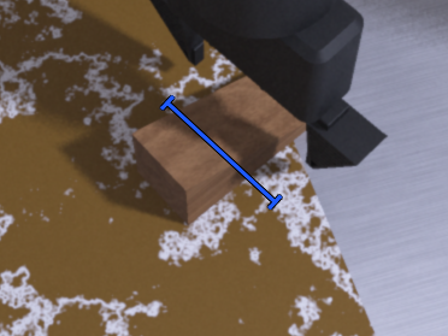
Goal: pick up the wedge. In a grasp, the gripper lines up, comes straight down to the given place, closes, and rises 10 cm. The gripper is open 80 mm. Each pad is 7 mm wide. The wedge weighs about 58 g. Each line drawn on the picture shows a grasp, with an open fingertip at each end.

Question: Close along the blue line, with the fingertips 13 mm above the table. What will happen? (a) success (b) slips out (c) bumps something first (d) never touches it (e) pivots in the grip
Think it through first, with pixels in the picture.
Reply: Open fingertips: (167, 102) and (275, 202)
Way in: clear.
The fingers overlap it by 18 mm from their tips.
Width at the pads: 40 mm
Once gripped, the pads press on it head-on.
Weight: about 58 g
Center of mass: (212, 145), 1 mm horizontally from the middle of where it's gripped
The pads can hold that.
Answer: a
